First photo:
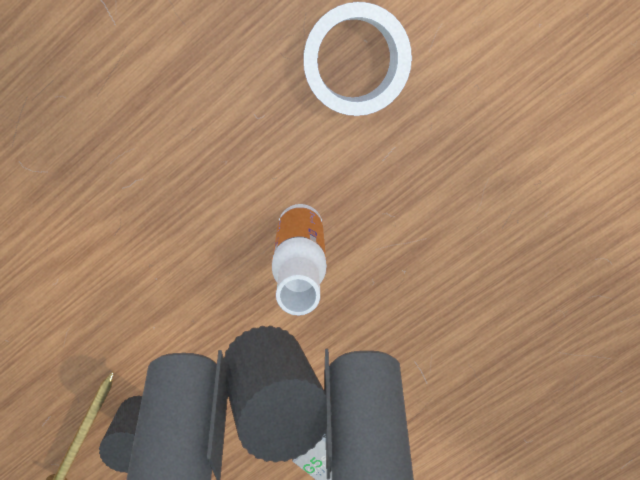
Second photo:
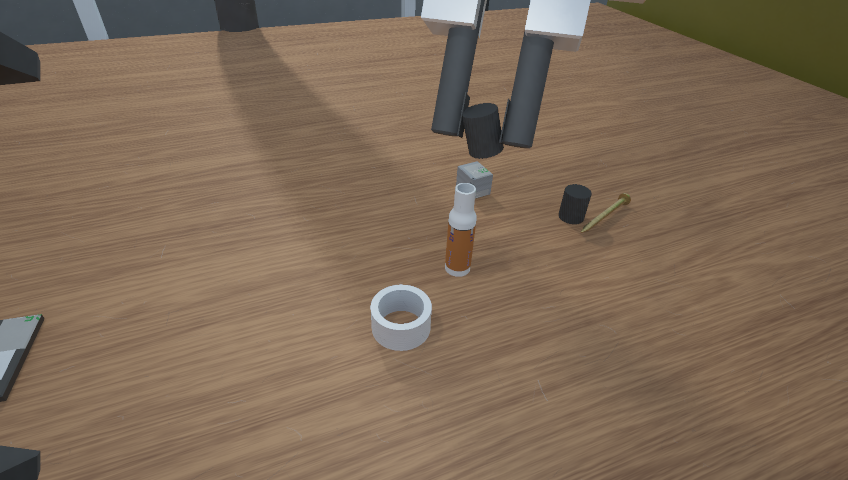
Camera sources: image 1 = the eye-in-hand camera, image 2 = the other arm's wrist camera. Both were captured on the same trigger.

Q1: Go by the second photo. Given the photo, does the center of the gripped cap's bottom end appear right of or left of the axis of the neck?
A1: Right
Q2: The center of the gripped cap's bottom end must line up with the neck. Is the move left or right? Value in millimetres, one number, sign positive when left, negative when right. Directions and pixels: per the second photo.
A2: +8
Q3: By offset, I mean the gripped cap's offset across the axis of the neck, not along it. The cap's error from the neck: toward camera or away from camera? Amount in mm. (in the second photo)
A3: Away from camera, 5 mm.
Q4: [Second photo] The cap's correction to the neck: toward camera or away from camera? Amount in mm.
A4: Toward camera, 5 mm.
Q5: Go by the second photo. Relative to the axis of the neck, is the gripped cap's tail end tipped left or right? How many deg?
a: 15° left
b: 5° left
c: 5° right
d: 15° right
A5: a
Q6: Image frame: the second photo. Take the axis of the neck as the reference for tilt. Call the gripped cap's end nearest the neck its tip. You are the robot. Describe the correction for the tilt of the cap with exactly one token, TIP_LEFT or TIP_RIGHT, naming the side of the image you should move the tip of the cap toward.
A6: TIP_LEFT
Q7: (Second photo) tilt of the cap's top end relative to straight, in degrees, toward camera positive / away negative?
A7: -2°
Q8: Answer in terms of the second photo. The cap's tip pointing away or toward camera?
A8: toward
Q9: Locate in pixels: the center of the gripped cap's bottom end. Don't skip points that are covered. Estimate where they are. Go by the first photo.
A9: (262, 362)
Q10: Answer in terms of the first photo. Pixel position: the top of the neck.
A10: (298, 295)
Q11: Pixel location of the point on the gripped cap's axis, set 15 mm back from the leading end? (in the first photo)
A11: (279, 404)
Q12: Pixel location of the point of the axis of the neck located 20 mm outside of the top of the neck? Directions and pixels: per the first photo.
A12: (296, 338)
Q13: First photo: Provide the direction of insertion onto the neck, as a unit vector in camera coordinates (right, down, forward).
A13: [-0.02, -0.33, 0.94]
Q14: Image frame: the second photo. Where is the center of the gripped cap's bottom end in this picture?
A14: (486, 150)
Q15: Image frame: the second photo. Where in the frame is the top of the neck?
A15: (465, 188)
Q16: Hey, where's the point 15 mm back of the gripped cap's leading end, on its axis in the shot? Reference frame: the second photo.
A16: (481, 120)
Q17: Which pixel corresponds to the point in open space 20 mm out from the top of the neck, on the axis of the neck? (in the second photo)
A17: (469, 152)
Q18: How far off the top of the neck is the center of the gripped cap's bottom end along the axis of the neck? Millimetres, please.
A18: 19 mm
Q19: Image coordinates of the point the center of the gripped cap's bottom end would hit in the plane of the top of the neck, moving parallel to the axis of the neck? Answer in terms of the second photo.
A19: (481, 184)
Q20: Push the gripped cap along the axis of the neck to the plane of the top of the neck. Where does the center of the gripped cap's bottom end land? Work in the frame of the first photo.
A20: (268, 318)
